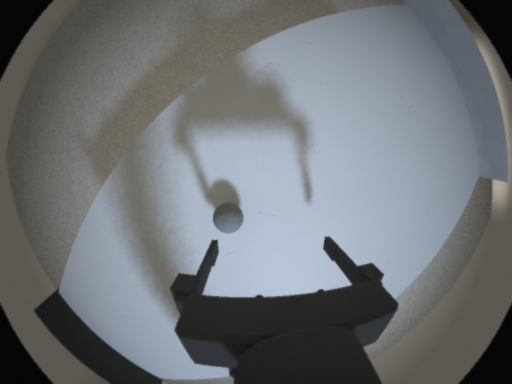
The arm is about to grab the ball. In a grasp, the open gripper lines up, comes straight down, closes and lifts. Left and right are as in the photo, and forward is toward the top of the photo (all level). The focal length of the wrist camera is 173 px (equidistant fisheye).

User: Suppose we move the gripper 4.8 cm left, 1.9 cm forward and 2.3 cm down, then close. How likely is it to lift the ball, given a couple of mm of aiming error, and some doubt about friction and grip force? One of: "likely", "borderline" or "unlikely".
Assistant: likely
